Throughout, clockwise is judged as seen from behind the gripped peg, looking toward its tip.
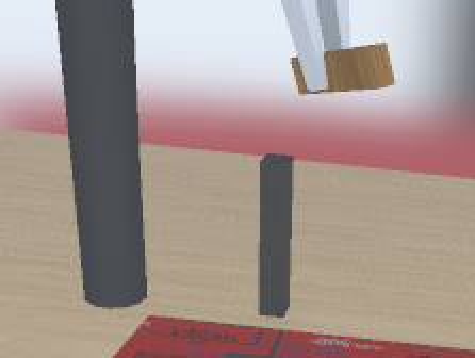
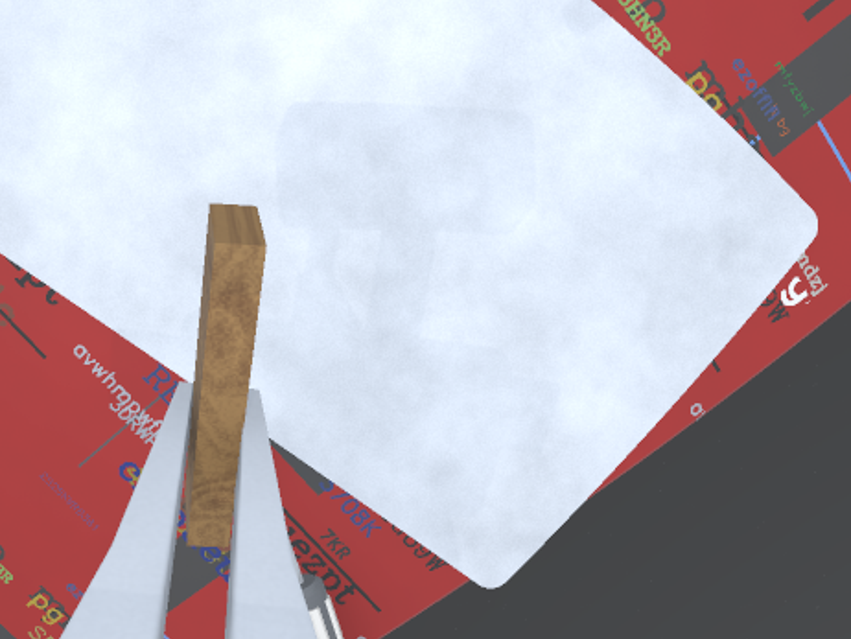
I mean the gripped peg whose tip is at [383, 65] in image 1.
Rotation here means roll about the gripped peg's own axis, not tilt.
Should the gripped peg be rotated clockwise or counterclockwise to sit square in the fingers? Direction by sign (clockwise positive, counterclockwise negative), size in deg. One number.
-7
